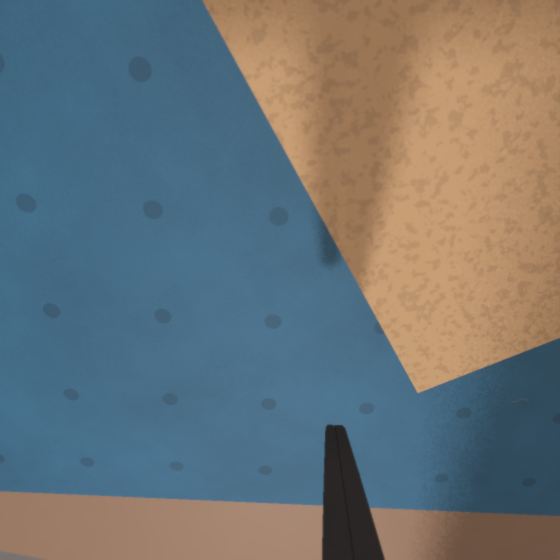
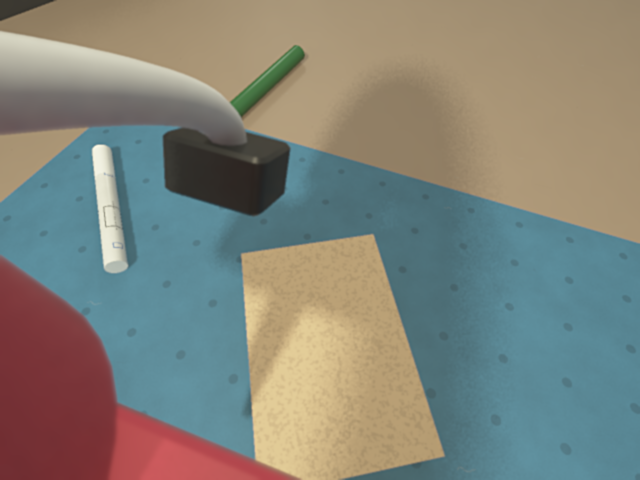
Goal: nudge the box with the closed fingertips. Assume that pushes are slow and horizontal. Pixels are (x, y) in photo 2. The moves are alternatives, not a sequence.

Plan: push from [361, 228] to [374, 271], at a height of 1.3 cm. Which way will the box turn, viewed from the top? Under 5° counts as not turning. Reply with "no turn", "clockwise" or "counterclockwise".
clockwise

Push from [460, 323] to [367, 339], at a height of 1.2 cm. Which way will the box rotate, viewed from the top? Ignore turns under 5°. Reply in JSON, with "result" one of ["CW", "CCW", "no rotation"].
{"result": "no rotation"}

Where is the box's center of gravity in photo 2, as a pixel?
[326, 346]

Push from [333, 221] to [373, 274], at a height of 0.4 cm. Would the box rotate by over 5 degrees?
Yes.
